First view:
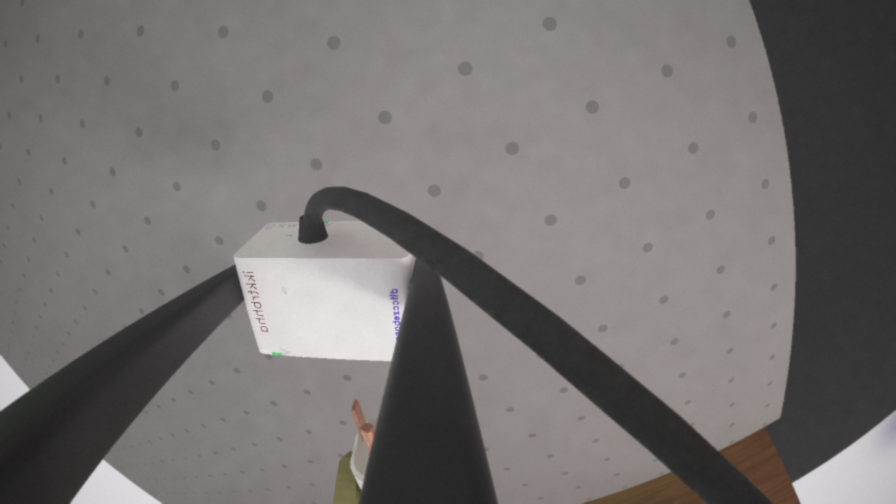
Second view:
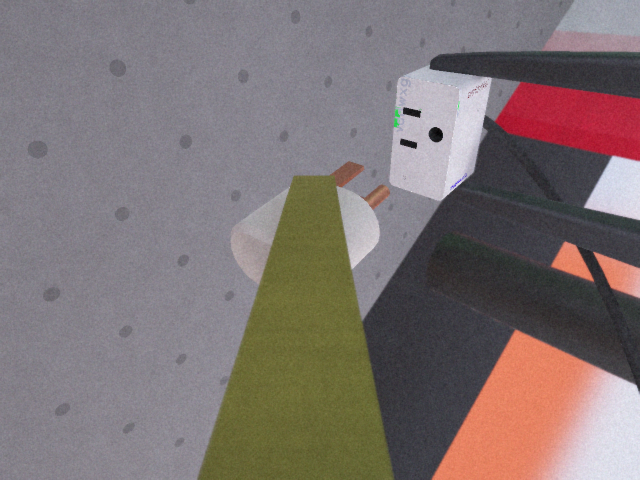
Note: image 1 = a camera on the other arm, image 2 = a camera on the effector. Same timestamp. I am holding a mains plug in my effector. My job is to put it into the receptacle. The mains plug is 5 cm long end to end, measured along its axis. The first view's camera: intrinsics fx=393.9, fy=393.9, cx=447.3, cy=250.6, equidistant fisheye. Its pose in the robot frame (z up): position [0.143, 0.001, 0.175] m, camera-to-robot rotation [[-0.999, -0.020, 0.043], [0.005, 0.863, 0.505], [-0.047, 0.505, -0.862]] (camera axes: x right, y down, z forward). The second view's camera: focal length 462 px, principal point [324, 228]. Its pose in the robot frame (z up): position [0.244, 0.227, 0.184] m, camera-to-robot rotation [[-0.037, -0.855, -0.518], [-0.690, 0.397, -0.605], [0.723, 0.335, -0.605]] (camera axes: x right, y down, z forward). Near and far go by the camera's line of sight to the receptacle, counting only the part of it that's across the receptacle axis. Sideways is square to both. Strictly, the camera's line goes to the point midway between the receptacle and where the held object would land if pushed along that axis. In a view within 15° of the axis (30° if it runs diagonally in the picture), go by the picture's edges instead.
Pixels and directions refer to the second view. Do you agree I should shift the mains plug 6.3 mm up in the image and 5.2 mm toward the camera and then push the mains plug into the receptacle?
Not yet. Tilt the mains plug's rear end 4 deg up in the image and 4 deg toward the camera, pivoting on its leading end. Then make that move, and slide it straight in.
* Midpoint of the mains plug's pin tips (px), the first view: [368, 414]
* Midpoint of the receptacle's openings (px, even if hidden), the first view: [328, 331]
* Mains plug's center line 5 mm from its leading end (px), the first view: [371, 423]
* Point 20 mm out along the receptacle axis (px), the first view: [338, 379]
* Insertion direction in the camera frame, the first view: [0.00, -0.91, -0.42]
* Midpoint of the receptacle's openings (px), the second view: [421, 131]
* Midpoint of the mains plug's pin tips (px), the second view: [369, 185]
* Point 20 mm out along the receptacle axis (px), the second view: [395, 147]
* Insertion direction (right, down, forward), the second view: [0.61, -0.43, 0.66]
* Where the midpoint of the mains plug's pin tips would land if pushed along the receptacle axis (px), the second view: [420, 151]
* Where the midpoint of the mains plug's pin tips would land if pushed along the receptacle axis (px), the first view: [354, 333]
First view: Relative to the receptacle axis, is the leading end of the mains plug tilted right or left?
Left
